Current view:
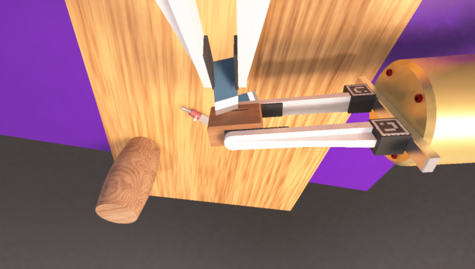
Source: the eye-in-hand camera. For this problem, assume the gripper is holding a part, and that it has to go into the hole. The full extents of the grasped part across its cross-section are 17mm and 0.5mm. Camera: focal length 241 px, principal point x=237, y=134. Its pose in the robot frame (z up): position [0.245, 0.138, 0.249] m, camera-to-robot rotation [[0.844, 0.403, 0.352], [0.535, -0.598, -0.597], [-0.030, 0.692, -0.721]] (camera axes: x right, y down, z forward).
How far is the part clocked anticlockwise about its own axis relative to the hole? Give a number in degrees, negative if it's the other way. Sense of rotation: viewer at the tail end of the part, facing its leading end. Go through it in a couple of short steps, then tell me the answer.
Across its leading end, its midline runs from x=216, y=115 to x=237, y=108
Matched to the hole, that would run from x=214, y=111 to x=239, y=111
So it's rolled about 30° anticlockwise
=> 30

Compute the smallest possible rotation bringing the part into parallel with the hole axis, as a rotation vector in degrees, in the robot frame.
[-1, 0, 5]

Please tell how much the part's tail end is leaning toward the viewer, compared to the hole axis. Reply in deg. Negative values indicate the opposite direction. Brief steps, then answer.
Leading end at x=227, y=111
30 mm back along its center line: x=225, y=70
If it were straight, that would be at x=220, y=70
The difference has a component of 0.4 px toward the viewer
At about 0.67 px/mm, that's 0.4 / 0.67 = 0.6 mm
Its tail end leans asin(0.6 / 30) = 1° that way, so its leading end points away from the viewer
=> 1

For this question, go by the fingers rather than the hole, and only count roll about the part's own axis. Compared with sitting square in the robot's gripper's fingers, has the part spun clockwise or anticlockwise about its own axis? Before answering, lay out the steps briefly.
Across its leading end, its midline runs from x=216, y=115 to x=237, y=108
Square in the fingers, that would run from x=214, y=111 to x=239, y=111
So it's rolled about 30° anticlockwise
=> Anticlockwise

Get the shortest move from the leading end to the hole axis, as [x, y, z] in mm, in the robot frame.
[4.1, 2.9, -3.0]

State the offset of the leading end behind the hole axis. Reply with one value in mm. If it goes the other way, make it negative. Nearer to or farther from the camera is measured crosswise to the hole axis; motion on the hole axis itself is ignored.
-2.3

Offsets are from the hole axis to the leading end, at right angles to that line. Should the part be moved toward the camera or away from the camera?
away from the camera

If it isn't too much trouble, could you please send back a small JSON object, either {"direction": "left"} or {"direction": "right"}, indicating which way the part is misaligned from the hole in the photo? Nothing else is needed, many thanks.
{"direction": "left"}

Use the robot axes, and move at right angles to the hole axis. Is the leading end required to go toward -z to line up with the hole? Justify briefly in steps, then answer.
Move to the right ≈ 5.3 mm, along [0.79, 0.60, -0.13]
Move away from the viewer ≈ 2.3 mm, along [-0.05, -0.15, -0.99]
z: 5.3 × -0.13 + 2.3 × -0.99 = -3.0 mm
=> Yes

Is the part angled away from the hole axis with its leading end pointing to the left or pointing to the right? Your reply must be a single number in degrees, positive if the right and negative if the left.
-5

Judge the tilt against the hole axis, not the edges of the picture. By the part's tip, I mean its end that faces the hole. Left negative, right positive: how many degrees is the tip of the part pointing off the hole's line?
-5°
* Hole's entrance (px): x=234, y=110
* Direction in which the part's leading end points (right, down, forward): [0.01, 0.78, 0.63]
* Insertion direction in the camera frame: [0.09, 0.78, 0.62]
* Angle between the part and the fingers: 39 deg
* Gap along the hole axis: 0.9 mm
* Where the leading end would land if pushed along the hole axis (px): x=227, y=112
